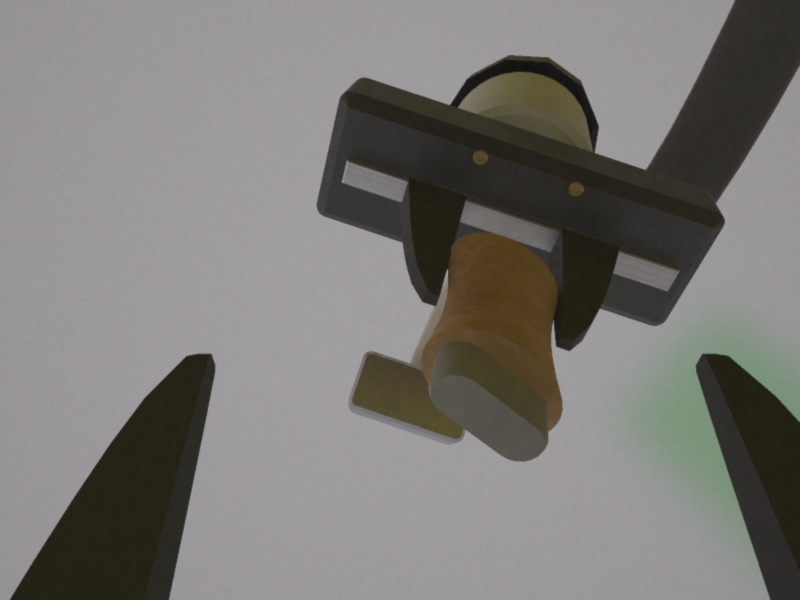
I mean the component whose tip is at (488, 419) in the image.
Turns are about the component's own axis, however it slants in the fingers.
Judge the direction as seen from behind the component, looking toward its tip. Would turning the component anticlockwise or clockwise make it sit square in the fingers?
clockwise
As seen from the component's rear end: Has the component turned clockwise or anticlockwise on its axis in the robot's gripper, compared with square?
anticlockwise
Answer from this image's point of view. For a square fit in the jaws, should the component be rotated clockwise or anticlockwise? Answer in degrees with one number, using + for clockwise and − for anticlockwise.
-22
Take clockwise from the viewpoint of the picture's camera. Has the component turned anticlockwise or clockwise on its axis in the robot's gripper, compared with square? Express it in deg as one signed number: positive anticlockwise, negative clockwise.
-22
